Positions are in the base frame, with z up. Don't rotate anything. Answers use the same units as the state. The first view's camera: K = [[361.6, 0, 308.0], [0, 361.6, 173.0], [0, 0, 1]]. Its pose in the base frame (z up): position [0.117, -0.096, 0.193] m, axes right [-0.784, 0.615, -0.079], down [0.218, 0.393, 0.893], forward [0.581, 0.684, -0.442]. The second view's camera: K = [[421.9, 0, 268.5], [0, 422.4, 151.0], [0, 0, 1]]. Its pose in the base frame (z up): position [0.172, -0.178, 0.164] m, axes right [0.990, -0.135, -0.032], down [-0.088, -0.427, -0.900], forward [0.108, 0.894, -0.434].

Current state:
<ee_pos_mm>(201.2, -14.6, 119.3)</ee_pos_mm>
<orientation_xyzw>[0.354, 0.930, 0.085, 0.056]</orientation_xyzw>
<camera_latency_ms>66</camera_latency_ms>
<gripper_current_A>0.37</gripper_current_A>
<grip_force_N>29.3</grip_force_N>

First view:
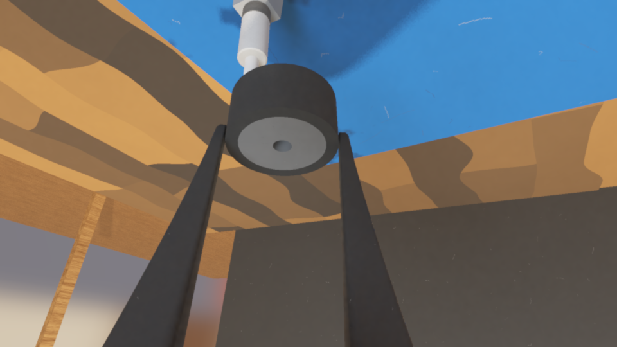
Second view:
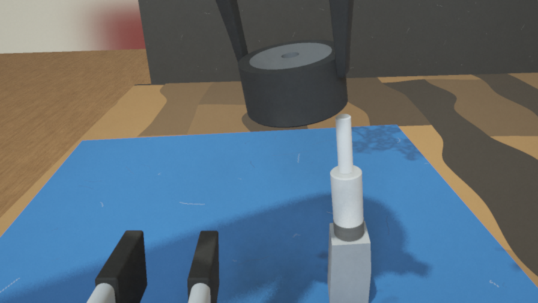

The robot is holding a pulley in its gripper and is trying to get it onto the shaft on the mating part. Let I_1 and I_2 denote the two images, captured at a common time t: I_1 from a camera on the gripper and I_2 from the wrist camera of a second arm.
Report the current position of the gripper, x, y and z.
(201.2, -14.6, 119.3)

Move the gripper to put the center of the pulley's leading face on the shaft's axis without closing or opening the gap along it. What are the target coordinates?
(219.6, -17.8, 121.0)

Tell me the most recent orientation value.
[0.354, 0.930, 0.085, 0.056]
